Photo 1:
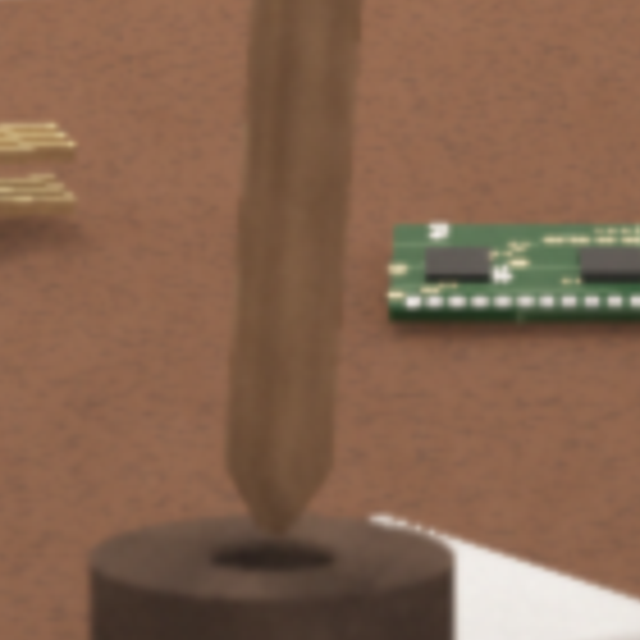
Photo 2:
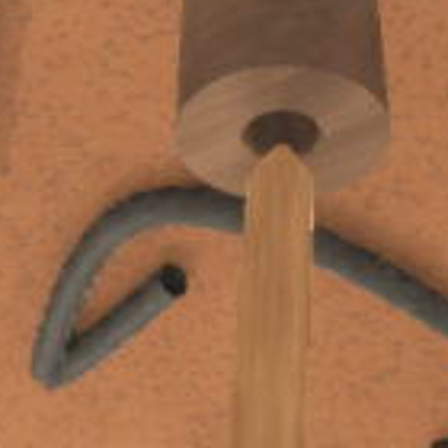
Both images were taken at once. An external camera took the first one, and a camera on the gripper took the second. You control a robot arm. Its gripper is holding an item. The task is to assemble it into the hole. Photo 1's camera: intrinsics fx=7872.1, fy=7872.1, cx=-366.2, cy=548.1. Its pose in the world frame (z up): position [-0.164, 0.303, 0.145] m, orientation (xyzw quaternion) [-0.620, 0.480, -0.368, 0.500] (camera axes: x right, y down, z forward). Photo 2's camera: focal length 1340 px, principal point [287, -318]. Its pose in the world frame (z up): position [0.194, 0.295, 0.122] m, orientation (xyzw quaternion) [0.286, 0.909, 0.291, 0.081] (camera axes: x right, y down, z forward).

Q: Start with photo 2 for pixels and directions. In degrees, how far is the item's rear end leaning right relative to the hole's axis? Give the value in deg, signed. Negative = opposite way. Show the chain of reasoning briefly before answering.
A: Tip at [282, 149]
20 mm back along its center line: [271, 357]
If it were straight, that would be at [286, 361]
The difference has a component of 14.8 px left
At about 12.39 px/mm, that's 14.8 / 12.39 = 1.2 mm
Its rear end leans asin(1.2 / 20) = 3° that way, so its tip points right
=> -3
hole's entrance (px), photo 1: [272, 555]
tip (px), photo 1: [273, 530]
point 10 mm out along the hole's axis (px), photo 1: [271, 378]
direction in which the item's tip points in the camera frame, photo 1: [-0.04, 0.98, 0.22]
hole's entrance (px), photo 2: [282, 136]
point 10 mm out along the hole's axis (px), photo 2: [284, 233]
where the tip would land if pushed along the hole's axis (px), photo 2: [282, 136]
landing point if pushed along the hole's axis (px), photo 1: [273, 555]
